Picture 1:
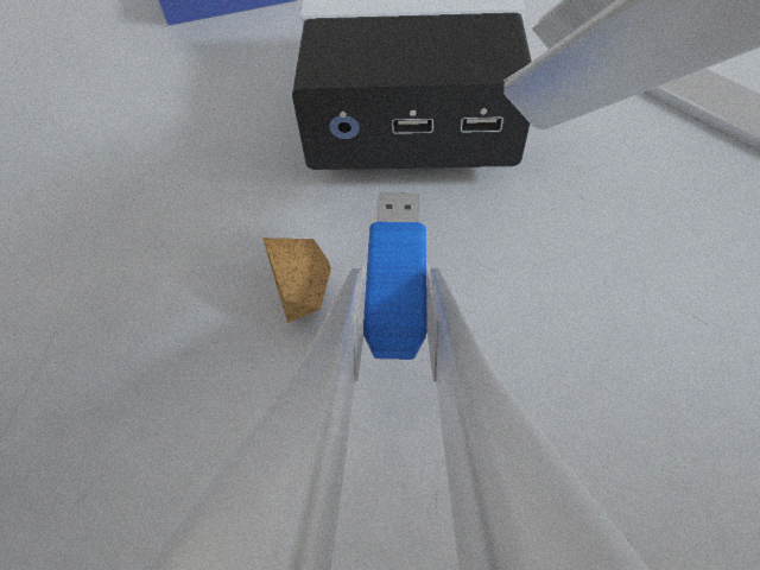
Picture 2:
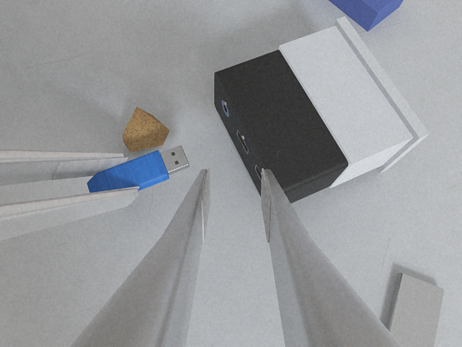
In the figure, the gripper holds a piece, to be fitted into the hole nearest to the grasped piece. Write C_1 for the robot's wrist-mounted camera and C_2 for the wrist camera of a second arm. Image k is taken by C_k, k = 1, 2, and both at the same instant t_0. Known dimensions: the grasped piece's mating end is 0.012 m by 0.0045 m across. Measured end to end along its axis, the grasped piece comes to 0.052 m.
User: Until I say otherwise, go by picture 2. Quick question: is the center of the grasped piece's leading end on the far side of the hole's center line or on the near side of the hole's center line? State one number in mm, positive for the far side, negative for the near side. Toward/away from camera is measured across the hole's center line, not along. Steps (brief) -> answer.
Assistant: Picture 2: tip at (185, 155), hole at (242, 141)
Picture 1: tip at (398, 197), hole at (412, 126)
Let g be the gap along the axis, d the offset away from picture 2's camera, and s the offset downward in picture 2
s ≈ -4.3 mm
In picture 2 it looks 30.7 mm out along the axis: 0.97 g + 0.25 d = 30.7
In picture 1 it looks 20.2 mm out along the axis: 0.65 g + 0.69 d + 0.32 s = 20.2
Solving: g = 31.2 mm, d = 1.9 mm
Answer: 1.9
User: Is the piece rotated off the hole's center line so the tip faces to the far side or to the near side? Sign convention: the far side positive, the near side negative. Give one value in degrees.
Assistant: -2
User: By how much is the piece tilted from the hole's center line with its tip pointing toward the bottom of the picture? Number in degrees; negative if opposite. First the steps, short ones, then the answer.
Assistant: Tip at (185, 155)
50 mm back along its center line: (94, 191)
If it were straight, that would be at (93, 192)
The difference has a component of 0.9 px toward the top of the picture
At about 1.98 px/mm, that's 0.9 / 1.98 = 0.5 mm
Its tail end leans asin(0.5 / 50) = 1° that way, so its tip points toward the bottom of the picture
Answer: 1
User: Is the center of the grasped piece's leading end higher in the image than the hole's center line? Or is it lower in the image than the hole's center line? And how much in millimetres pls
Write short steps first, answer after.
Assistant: Tip at (185, 155), hole at (242, 141)
Gap along the axis ≈ 31.3 mm
Pushed straight in, it lands at (239, 134)
Its miss has a component of 7.9 px toward the top of the picture
Scale that way ≈ 1.85 px/mm
Offset = 7.9 / 1.85 = 4.3 mm
Answer: higher, 4.3 mm
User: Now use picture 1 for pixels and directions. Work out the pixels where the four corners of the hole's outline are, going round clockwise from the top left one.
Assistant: (393, 120), (432, 119), (431, 131), (393, 132)
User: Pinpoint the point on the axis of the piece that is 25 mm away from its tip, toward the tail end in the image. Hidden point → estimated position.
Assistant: (396, 266)
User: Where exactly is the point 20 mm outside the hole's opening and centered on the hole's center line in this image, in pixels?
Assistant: (413, 169)
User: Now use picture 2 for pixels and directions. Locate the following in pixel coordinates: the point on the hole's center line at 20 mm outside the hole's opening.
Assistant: (208, 155)
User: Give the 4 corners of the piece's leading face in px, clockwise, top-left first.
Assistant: (181, 144), (189, 164), (190, 167), (181, 148)
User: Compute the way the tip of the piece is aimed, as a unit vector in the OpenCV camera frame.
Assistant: [0.92, -0.37, 0.13]
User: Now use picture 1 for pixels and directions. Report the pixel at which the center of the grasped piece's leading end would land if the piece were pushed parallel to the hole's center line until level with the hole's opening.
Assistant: (398, 126)
